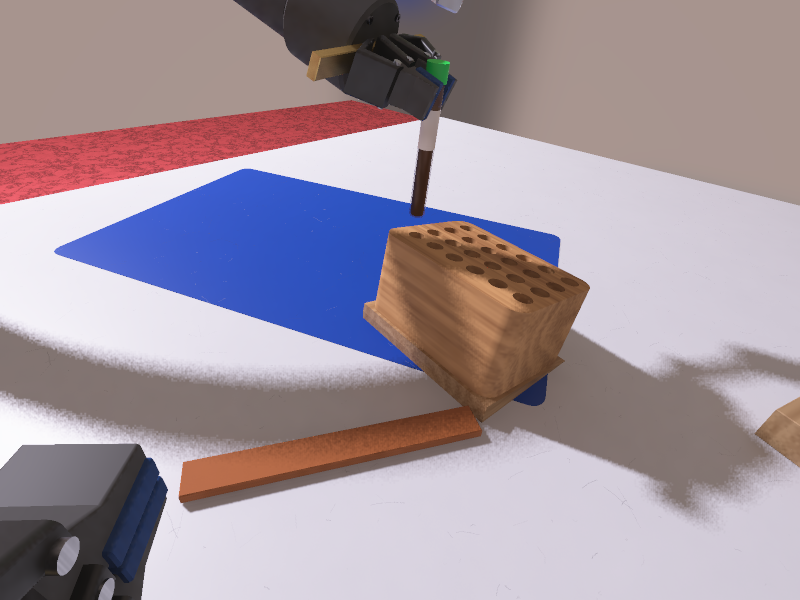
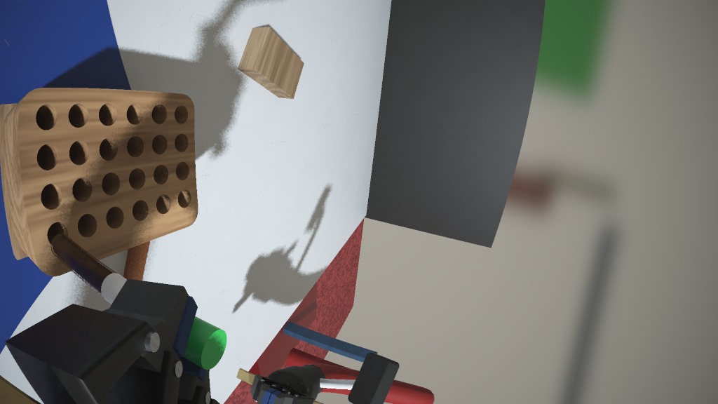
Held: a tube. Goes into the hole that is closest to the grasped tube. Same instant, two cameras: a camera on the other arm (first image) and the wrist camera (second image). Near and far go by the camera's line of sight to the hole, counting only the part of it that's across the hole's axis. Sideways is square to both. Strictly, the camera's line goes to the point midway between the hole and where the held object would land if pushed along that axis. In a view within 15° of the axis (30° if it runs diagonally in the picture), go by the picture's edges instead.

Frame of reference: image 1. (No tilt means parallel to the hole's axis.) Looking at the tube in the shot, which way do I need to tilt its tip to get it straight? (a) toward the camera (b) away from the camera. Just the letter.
a
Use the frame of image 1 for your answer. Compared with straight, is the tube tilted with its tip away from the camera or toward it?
It's tilted with its tip away from the camera.
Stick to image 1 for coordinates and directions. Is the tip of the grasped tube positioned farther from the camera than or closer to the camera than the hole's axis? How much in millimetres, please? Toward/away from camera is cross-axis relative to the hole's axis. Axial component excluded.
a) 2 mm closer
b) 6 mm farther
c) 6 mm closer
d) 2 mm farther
d
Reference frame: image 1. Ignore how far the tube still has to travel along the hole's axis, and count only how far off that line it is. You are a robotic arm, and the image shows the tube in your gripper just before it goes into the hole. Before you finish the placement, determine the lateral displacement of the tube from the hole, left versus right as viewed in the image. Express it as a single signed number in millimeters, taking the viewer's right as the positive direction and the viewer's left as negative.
-4 mm
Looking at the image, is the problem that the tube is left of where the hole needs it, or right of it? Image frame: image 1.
It's left of it.
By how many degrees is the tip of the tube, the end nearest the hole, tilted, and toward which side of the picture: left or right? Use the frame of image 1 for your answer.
4° to the right
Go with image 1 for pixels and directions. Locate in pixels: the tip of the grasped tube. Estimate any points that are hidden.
(416, 214)
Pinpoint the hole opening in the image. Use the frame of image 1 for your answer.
(417, 235)
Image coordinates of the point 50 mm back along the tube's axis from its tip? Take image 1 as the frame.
(425, 149)
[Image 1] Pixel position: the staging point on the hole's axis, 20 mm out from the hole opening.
(422, 210)
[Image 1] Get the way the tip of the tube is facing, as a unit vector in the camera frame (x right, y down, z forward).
[-0.10, 0.77, 0.63]
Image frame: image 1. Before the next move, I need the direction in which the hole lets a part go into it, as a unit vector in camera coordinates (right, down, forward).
[-0.19, 0.85, 0.48]
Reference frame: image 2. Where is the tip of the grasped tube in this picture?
(59, 244)
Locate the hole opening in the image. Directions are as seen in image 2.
(57, 234)
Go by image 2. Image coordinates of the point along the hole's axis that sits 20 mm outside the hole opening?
(69, 241)
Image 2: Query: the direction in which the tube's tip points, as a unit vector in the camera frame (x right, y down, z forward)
[-0.96, -0.24, 0.18]
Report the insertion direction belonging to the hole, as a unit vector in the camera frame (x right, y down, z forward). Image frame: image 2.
[-0.95, -0.08, 0.29]
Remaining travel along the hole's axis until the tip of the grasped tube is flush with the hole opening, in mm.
15 mm
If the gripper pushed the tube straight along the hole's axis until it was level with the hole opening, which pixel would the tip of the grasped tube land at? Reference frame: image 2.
(51, 239)
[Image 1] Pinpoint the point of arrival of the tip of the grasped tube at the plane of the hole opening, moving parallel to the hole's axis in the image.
(412, 233)
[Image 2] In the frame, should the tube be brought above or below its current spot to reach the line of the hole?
Above
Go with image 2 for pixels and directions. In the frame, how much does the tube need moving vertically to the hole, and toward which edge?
4 mm, toward the top edge
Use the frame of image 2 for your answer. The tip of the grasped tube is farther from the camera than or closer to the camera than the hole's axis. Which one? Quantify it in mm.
closer, 2 mm
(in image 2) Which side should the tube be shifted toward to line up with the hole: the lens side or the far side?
the far side
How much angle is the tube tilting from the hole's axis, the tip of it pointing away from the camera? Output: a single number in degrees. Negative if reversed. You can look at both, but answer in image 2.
-10
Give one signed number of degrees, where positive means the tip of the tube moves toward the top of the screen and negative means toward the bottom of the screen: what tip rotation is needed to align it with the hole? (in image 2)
-5
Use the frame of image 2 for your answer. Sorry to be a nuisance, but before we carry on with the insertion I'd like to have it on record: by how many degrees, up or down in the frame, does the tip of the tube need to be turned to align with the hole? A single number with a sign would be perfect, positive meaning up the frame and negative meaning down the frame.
-5°
